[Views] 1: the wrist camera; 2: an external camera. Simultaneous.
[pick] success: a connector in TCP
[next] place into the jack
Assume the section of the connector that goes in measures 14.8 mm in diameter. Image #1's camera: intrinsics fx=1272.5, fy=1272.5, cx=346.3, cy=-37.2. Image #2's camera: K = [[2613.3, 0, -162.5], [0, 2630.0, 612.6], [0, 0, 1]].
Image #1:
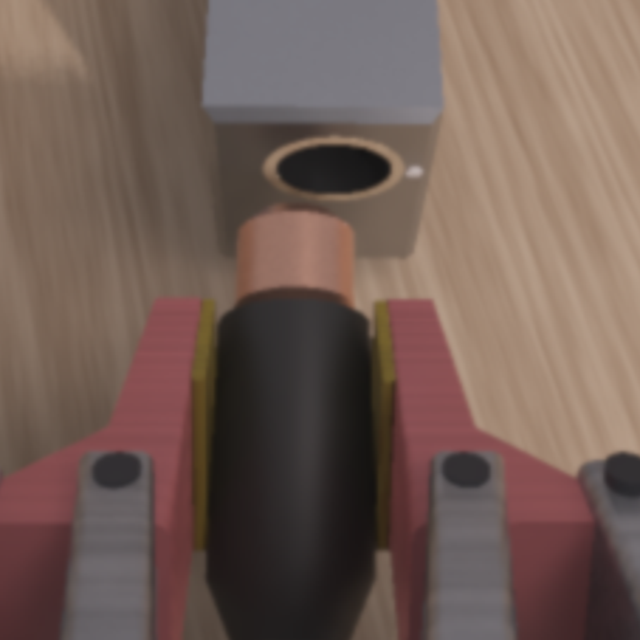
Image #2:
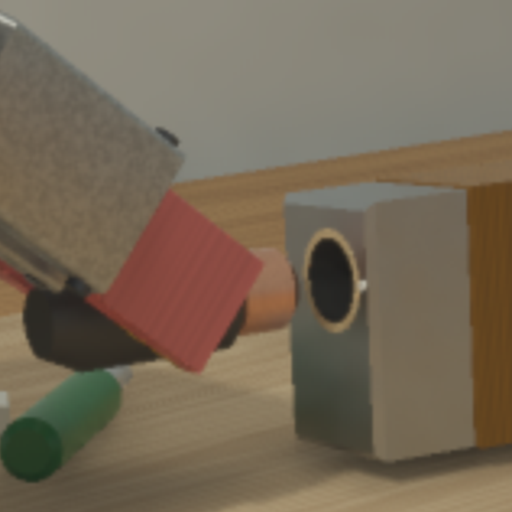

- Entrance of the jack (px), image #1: (333, 170)
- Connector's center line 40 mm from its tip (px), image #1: (291, 556)
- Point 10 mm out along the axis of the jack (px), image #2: (282, 287)
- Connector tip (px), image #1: (296, 219)
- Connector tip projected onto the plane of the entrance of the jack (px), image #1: (296, 172)
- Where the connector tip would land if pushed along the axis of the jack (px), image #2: (316, 282)
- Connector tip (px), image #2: (284, 287)
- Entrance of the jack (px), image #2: (331, 280)
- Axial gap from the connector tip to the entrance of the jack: 6.7 mm

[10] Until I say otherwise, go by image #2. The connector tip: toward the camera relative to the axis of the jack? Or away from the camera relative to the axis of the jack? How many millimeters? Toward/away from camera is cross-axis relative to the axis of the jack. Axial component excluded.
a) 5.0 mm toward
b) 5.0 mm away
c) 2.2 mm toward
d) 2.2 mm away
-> b

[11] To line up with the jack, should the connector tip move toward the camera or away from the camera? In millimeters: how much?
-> Toward, 5.0 mm
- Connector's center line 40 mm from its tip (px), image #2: (85, 317)
